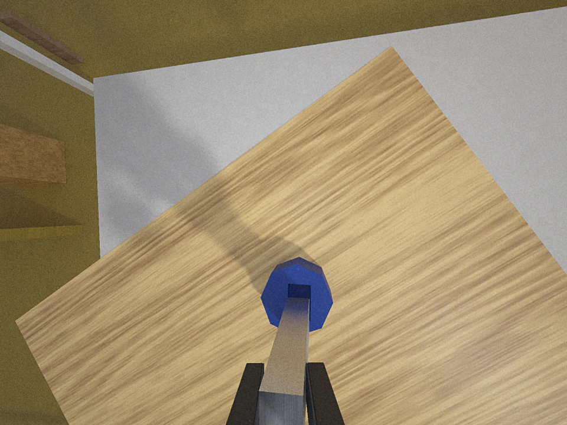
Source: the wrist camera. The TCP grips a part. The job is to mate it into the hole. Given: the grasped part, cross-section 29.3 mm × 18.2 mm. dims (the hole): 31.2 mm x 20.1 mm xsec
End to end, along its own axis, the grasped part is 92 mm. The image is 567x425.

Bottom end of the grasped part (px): x=298, y=315
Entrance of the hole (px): x=299, y=302
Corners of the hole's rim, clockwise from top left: x=287, y=283, x=311, y=285, x=310, y=321, x=287, y=319
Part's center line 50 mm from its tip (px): x=291, y=356
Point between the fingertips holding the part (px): x=285, y=381
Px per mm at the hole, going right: 1.2
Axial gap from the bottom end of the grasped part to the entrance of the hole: 6.0 mm
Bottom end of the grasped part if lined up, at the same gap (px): x=298, y=305
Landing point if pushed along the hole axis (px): x=298, y=311

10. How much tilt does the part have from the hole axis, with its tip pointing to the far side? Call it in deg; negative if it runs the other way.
-1.1

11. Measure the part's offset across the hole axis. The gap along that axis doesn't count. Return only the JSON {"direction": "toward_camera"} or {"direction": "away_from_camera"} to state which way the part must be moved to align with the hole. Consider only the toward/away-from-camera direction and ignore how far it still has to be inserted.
{"direction": "toward_camera"}

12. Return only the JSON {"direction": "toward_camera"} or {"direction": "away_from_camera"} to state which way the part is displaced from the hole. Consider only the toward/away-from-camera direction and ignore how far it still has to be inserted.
{"direction": "away_from_camera"}

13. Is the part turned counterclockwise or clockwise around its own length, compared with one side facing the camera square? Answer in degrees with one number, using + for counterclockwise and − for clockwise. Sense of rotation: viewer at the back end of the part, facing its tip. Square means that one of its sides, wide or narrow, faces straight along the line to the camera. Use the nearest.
8.7

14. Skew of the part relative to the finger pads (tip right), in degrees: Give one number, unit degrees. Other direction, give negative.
8.0

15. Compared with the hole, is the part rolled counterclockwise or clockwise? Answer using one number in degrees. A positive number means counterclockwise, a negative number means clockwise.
1.2
